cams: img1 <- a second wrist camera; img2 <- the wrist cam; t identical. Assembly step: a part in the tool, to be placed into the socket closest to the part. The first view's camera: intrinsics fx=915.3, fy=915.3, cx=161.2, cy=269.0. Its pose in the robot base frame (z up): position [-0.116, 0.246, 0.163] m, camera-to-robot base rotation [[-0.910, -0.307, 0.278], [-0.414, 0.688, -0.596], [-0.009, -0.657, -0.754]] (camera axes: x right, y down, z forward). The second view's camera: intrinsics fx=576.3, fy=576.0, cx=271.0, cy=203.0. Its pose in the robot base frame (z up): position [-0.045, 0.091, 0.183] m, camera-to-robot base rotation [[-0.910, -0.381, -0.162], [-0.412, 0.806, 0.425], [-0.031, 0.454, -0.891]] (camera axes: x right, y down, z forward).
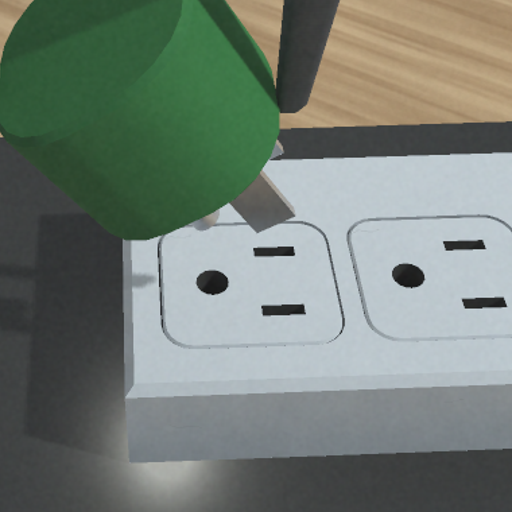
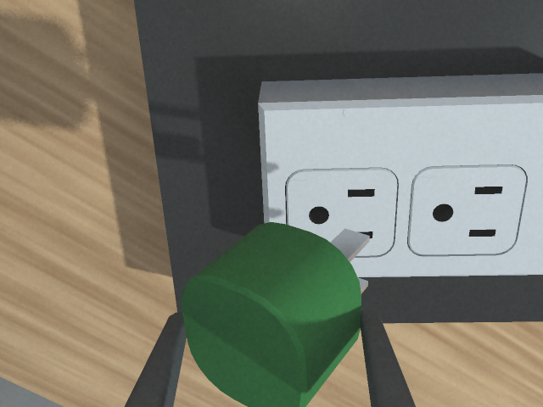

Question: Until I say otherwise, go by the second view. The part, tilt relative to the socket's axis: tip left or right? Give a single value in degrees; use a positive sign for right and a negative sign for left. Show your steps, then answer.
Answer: Tip at (337, 250)
30 mm back along its center line: (265, 324)
If it were straight, that would be at (349, 332)
The difference has a component of 82.8 px left
At about 5.07 px/mm, that's 82.8 / 5.07 = 16.3 mm
Its back end leans asin(16.3 / 30) = 33° that way, so its tip points right
Answer: 33
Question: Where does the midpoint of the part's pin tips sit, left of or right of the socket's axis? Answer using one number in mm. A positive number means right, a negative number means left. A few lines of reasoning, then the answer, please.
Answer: Tip at (337, 250), socket at (341, 214)
Gap along the axis ≈ 18.0 mm
Pushed straight in, it lands at (333, 214)
Its miss has a component of 7.9 px left
Scale that way ≈ 3.78 px/mm
Offset = 7.9 / 3.78 = 2.1 mm
Answer: -2.1
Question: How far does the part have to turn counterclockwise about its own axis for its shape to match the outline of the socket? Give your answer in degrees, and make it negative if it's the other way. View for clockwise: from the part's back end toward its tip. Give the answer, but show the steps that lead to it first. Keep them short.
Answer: Across its tip, its midline runs from (308, 241) to (369, 260)
Matched to the socket, that would run from (308, 241) to (369, 260)
So it's rolled about 0°
Answer: 0
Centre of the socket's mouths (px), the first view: (247, 281)
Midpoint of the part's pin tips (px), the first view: (241, 204)
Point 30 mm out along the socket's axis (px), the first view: (261, 143)
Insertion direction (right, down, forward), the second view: [0.03, -0.45, 0.89]
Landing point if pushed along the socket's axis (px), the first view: (235, 281)
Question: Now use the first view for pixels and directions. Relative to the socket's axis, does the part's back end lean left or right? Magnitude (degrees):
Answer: 32° left
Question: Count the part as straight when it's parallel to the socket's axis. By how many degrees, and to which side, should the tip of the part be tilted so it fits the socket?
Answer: 32° to the left
